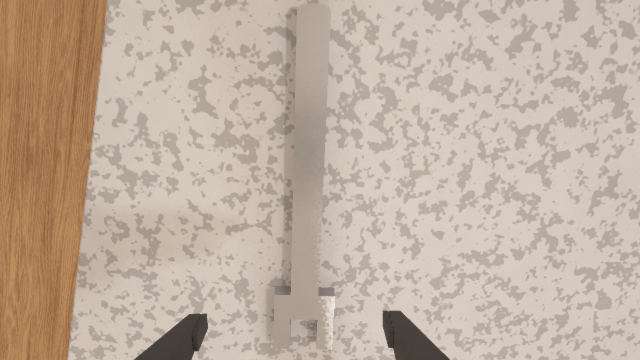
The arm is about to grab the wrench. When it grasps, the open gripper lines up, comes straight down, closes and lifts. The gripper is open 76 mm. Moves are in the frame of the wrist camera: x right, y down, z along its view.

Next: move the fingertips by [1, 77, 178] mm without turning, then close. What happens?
It swings in the fingers, since they grip too far from its center of mass.

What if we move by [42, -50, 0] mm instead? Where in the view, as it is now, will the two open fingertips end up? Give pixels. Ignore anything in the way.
[304, 206] and [478, 203]

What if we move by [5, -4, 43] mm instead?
[239, 284] and [378, 281]

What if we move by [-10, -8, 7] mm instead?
[189, 296] and [356, 294]

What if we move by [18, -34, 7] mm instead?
[251, 239] and [418, 236]
